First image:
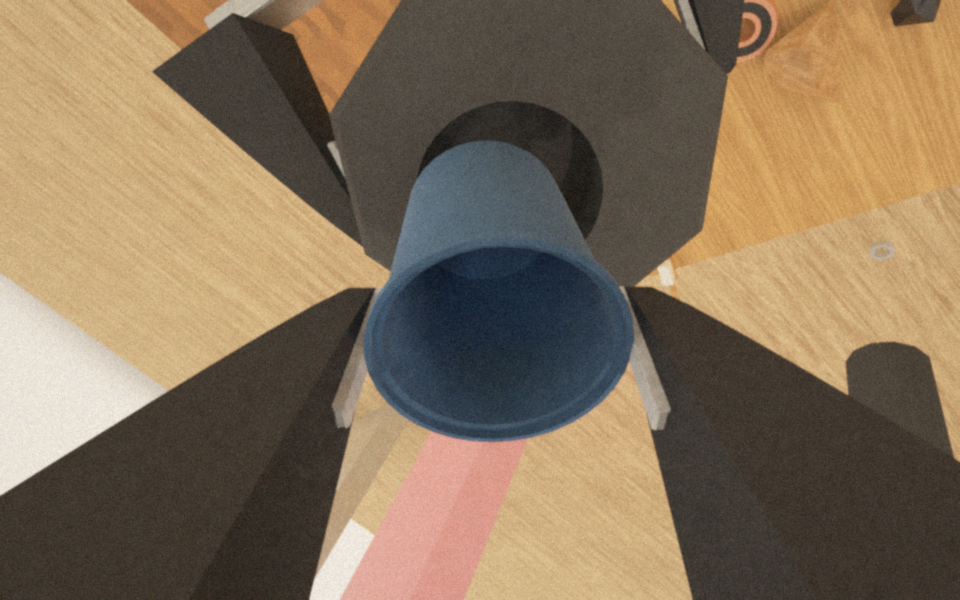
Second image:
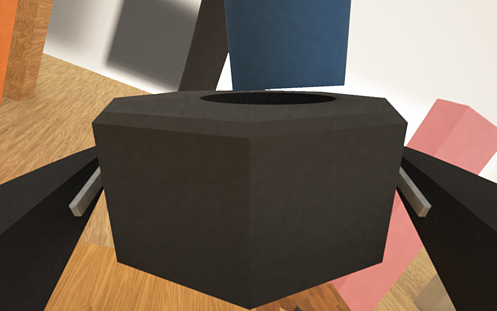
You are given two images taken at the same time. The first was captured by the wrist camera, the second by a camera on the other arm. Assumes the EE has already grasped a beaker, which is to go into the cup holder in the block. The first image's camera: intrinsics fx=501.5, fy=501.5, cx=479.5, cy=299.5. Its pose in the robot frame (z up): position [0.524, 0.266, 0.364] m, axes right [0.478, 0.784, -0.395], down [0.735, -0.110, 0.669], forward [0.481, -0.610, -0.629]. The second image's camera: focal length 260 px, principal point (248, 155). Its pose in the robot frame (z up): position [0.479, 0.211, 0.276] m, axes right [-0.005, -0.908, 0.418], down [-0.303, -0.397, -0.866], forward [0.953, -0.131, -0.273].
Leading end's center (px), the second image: (286, 88)
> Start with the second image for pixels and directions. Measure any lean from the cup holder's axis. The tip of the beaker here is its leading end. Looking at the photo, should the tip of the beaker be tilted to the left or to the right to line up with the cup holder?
To the left.
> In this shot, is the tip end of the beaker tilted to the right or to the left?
It's tilted to the right.
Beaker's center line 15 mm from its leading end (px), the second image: (286, 39)
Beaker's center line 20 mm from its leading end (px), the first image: (489, 261)
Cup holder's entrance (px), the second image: (267, 97)
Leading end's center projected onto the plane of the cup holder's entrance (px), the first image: (485, 212)
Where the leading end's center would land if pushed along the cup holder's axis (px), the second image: (286, 96)
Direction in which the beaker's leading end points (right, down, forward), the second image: [0.05, 0.97, 0.24]
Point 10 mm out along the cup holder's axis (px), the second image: (267, 64)
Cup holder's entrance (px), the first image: (508, 198)
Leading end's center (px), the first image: (485, 216)
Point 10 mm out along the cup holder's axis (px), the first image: (509, 216)
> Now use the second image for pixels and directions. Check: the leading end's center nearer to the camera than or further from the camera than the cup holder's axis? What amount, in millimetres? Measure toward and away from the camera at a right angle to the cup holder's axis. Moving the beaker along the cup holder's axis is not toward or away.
Further, 1.1 mm
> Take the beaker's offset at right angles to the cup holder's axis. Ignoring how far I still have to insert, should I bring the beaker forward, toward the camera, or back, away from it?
I should bring it forward.
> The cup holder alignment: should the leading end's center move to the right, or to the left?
Left
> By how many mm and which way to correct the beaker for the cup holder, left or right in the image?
6.4 mm left
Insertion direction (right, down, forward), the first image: [0.03, -0.56, 0.83]
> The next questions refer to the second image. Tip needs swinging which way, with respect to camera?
Away from the camera.
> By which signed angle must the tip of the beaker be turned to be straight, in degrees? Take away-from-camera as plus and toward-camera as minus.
+3°
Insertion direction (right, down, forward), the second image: [0.00, 0.95, 0.30]
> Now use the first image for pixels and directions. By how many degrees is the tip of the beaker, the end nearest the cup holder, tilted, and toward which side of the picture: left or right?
4° to the left
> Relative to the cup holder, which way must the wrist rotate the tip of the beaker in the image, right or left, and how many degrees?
Right, 4 degrees
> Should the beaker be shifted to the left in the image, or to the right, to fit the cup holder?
It should be shifted to the right.
